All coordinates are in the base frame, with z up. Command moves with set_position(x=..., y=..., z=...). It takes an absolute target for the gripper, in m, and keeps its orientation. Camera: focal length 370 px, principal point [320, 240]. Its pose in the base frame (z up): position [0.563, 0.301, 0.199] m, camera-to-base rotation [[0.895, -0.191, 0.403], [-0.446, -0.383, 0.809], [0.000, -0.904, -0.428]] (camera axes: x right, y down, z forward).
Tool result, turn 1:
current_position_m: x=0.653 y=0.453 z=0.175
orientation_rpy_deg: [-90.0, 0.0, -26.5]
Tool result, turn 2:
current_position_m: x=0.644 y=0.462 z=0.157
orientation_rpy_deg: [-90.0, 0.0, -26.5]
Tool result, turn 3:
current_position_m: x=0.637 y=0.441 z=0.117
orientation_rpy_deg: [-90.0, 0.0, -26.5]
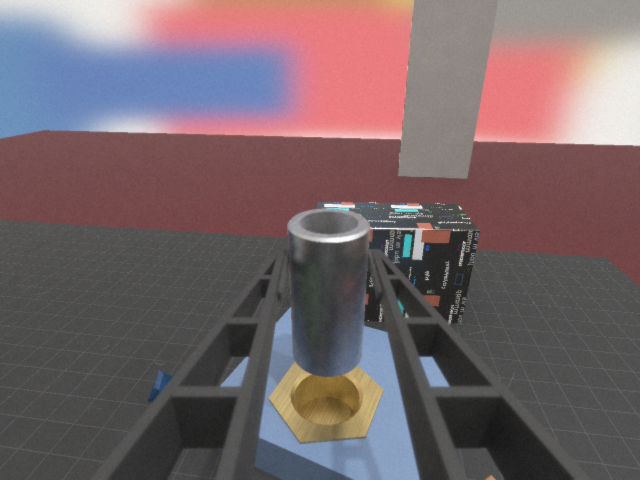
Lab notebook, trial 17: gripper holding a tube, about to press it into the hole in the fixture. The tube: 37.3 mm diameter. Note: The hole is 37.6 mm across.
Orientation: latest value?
[-90.0, 0.0, -26.5]
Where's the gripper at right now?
x=0.637 y=0.441 z=0.117
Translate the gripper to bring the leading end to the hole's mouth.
set_position(x=0.637, y=0.441, z=0.085)
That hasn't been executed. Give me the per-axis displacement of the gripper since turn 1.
x=-0.016 y=-0.012 z=-0.058
